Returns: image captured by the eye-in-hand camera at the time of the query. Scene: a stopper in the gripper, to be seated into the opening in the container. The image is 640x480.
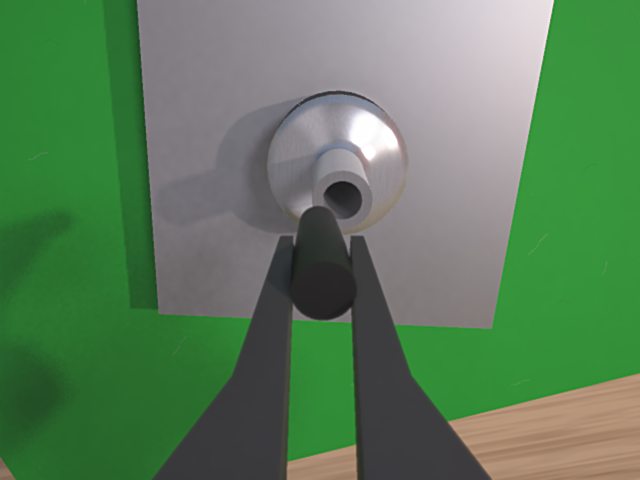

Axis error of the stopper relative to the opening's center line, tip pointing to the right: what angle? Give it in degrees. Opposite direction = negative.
-2.0

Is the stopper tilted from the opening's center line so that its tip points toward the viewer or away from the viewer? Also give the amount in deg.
toward, 2.8 degrees

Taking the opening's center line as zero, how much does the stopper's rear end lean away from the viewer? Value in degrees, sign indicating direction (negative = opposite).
2.8

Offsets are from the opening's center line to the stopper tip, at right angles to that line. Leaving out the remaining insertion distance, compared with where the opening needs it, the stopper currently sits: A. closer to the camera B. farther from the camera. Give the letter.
A

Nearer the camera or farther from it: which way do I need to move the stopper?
Farther from it.

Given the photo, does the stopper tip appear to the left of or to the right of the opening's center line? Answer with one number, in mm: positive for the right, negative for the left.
-7.0

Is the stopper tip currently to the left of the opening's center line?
yes

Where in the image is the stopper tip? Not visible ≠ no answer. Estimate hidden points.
(317, 223)

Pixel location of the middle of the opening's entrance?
(342, 200)

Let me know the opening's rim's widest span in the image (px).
40 px

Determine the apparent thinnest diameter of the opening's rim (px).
38 px

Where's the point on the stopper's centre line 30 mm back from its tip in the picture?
(322, 278)

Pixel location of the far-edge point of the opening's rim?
(343, 219)

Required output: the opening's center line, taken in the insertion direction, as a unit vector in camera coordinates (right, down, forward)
[0.00, -0.35, 0.94]

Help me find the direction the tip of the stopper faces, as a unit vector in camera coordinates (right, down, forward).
[-0.04, -0.39, 0.92]

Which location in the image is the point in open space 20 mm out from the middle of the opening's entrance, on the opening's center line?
(345, 221)

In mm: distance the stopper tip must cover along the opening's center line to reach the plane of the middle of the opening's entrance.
27.4 mm

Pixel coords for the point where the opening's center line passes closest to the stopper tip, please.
(346, 230)

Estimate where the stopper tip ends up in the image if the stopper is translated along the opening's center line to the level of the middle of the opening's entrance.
(318, 194)

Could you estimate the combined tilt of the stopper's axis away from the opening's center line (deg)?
3.4 degrees
